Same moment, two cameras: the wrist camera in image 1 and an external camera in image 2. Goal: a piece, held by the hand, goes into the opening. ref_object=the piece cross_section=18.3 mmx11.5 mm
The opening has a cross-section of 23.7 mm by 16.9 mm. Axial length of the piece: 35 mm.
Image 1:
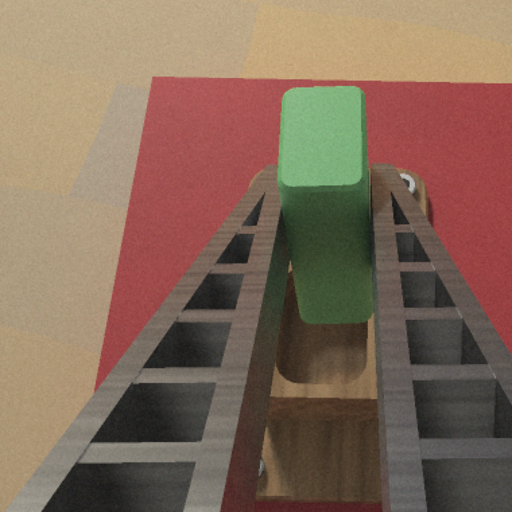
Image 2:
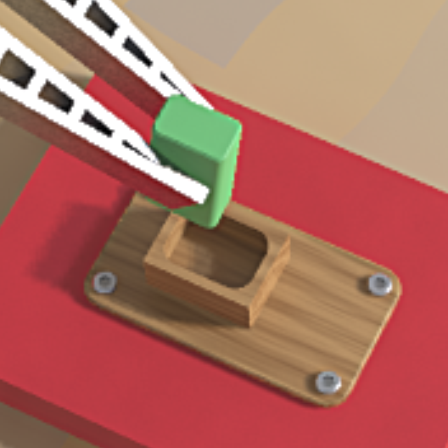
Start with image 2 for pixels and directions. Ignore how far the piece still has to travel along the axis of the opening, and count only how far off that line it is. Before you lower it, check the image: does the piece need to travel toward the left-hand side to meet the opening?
No

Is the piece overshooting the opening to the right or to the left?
left

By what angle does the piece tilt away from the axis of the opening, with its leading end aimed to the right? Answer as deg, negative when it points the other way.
-6

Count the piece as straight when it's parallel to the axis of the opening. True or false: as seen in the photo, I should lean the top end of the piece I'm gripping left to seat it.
True

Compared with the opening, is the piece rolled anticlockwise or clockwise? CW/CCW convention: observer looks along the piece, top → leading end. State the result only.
Anticlockwise

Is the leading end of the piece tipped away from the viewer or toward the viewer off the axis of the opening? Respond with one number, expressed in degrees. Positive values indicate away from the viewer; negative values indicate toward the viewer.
1
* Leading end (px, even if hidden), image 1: (336, 274)
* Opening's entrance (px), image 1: (322, 322)
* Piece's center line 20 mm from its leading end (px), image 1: (329, 201)
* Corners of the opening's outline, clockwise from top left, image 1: (282, 265), (368, 267), (366, 385), (273, 383)
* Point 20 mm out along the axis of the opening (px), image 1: (319, 276)
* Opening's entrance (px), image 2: (216, 247)
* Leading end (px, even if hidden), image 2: (188, 196)
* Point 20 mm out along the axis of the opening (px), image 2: (213, 210)
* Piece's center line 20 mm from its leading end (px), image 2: (193, 157)
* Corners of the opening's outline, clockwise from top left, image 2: (189, 200), (275, 237), (244, 295), (157, 256)
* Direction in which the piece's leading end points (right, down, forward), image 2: [-0.14, 0.52, 0.84]
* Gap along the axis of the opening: 29.7 mm
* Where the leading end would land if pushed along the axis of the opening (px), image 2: (194, 251)
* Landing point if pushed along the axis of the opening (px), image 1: (339, 345)
